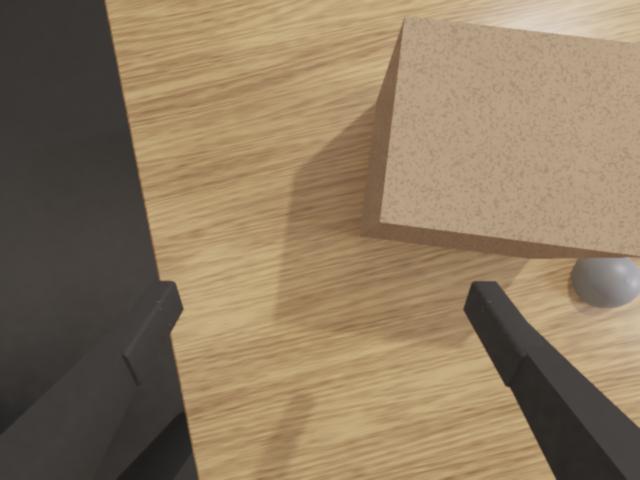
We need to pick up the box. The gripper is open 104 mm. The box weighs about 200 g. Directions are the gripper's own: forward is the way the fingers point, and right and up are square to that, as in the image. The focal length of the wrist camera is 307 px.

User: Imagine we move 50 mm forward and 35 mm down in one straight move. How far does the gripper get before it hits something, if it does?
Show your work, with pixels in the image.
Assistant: Path of the gripper's tip: (322, 295) to (322, 283)
Height above the table: 91 mm to 30 mm
Nothing is in the way.
Answer: All the way
